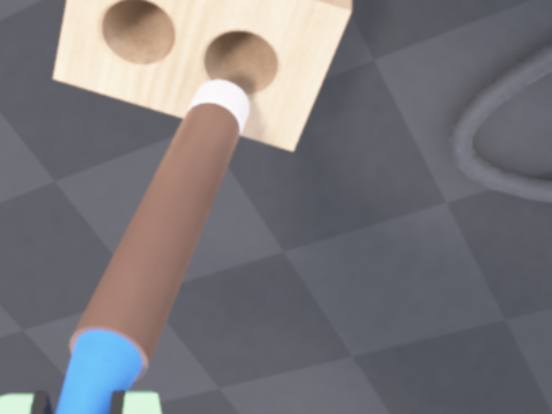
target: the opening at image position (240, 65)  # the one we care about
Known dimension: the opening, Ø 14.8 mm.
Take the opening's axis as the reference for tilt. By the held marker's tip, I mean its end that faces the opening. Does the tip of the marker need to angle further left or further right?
Further left
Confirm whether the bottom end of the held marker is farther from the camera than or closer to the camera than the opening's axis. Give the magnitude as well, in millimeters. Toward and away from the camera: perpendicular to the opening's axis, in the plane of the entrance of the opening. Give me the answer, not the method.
Farther, 7.2 mm
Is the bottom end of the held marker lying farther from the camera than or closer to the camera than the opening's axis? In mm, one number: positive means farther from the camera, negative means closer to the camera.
+7.2
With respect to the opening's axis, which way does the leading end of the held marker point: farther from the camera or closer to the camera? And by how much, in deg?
Farther, 1 deg
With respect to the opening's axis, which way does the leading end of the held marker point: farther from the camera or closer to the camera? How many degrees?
Farther, 1 deg
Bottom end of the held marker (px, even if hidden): (223, 102)
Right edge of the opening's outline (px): (277, 74)
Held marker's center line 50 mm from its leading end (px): (145, 274)
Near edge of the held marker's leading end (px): (227, 83)
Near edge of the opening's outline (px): (248, 33)
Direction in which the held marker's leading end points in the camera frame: [0.23, -0.54, 0.81]
